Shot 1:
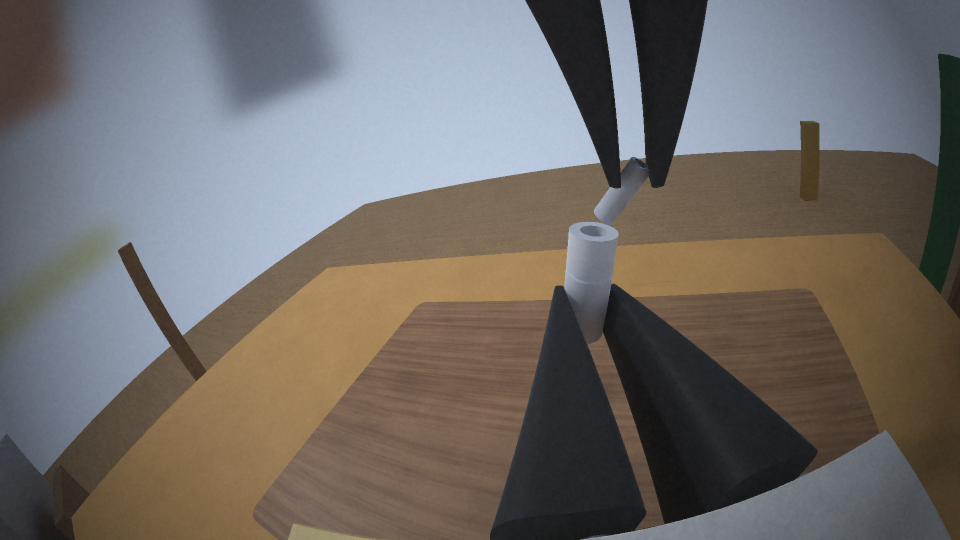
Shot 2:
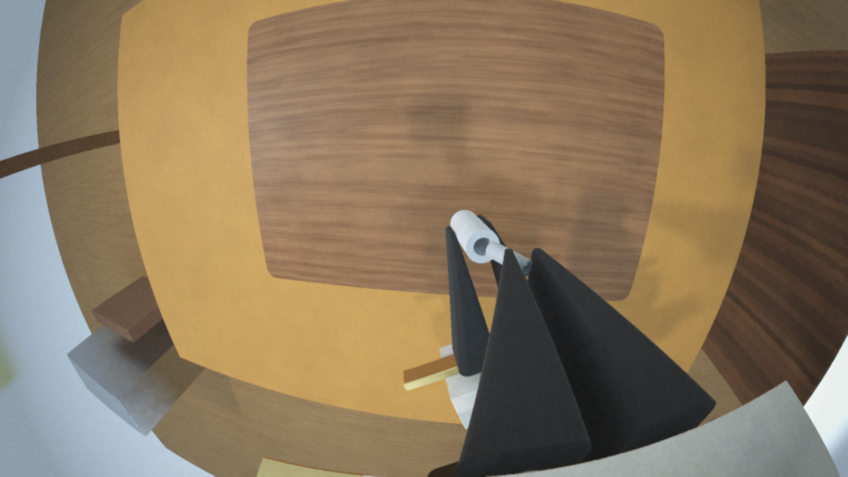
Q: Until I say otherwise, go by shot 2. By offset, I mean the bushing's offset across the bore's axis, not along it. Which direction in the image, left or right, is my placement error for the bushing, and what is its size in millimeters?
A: Right, 2 mm
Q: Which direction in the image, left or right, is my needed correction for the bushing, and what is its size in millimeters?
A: Left, 2 mm
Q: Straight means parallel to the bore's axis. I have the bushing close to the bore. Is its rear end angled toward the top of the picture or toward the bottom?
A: Bottom
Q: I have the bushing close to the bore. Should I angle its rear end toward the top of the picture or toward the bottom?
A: Top
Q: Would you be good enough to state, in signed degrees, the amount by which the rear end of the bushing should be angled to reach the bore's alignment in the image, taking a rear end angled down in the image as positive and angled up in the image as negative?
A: -6°
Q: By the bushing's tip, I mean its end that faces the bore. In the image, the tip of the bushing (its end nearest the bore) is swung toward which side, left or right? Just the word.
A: left
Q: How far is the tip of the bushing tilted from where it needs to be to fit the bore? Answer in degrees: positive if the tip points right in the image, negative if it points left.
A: -28°
